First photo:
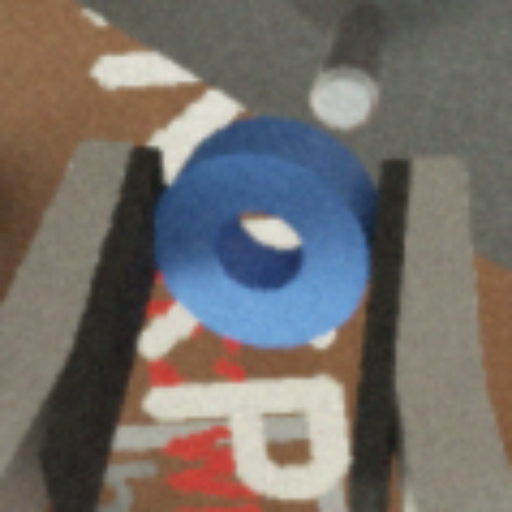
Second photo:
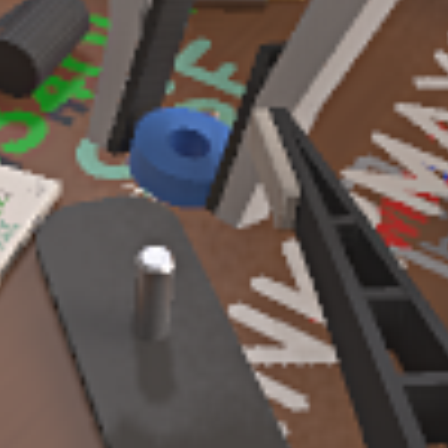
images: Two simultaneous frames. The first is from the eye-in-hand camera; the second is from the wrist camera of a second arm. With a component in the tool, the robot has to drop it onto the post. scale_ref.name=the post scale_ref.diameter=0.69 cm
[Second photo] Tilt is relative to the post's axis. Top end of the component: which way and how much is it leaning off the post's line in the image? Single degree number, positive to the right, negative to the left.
9°
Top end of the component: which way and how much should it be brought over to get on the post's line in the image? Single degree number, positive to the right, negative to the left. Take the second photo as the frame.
-9°
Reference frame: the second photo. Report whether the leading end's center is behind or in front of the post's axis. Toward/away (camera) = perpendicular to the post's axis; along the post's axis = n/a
In front
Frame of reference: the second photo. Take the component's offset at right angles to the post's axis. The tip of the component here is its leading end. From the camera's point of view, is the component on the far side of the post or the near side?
The near side
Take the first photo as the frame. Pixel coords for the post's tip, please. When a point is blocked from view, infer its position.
(344, 102)
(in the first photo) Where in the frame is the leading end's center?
(279, 209)
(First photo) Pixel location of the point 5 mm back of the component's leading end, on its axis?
(263, 243)
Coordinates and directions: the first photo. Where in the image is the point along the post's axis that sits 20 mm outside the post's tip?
(321, 196)
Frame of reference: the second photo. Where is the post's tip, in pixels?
(156, 256)
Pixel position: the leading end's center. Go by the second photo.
(181, 171)
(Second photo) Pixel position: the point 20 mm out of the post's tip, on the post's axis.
(162, 171)
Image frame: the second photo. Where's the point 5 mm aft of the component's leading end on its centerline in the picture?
(187, 148)
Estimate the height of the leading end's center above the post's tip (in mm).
21.6
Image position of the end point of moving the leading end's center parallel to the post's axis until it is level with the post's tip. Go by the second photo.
(172, 263)
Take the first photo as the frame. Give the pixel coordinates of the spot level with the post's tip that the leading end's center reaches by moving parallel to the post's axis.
(310, 107)
